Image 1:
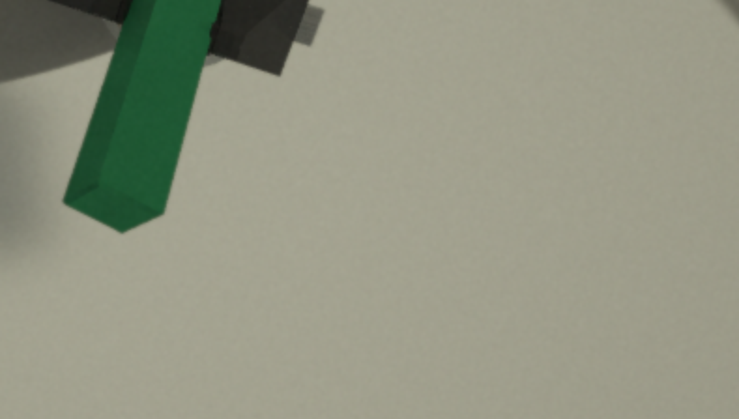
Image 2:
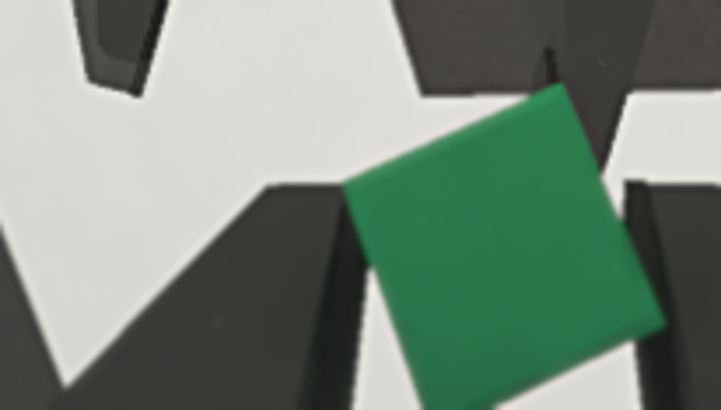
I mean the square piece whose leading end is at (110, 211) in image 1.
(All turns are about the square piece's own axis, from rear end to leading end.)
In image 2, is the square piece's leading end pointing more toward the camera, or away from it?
away

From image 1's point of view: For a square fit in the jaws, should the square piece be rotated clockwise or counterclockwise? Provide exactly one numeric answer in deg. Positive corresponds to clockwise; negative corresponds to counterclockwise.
-23

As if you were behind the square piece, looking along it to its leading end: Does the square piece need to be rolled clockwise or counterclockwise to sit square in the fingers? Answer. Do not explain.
clockwise

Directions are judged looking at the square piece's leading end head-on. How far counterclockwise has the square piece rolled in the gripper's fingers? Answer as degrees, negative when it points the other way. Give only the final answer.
-23
